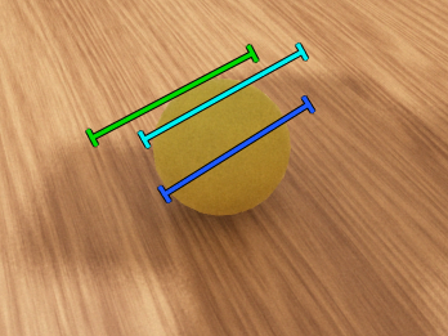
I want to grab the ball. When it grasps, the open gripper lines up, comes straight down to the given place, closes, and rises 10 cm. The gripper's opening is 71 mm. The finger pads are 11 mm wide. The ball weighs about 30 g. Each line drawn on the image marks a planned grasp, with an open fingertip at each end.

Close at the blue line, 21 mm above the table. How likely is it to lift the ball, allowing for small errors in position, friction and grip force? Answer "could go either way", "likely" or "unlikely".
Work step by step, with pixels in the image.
Open fingertips: [164, 194] and [308, 104]
Way in: clear.
The fingers overlap it by 25 mm from their tips.
Width at the pads: 45 mm
Once gripped, the pads press on it head-on.
Weight: about 30 g
Center of mass: [220, 147], 3 mm horizontally from the middle of where it's gripped
The pads can hold that.
Answer: likely
